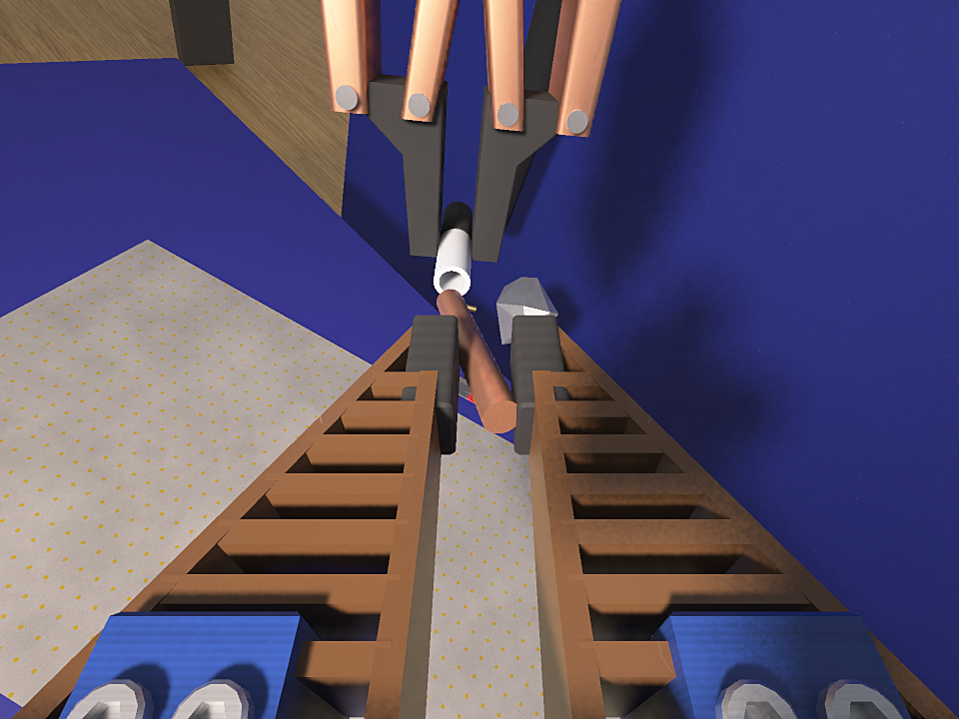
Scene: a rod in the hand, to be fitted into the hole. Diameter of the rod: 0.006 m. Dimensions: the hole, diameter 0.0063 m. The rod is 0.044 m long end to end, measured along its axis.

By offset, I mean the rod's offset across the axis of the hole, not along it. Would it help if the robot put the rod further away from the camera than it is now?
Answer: Yes

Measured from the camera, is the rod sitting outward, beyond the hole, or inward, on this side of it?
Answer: Inward

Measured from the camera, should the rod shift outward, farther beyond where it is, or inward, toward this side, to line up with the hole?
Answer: Outward

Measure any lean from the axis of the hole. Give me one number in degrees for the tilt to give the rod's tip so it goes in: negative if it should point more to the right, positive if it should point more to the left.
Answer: -12°

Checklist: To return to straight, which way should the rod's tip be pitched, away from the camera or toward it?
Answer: The tip should be pitched 11° toward the camera.

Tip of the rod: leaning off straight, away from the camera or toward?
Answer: Away
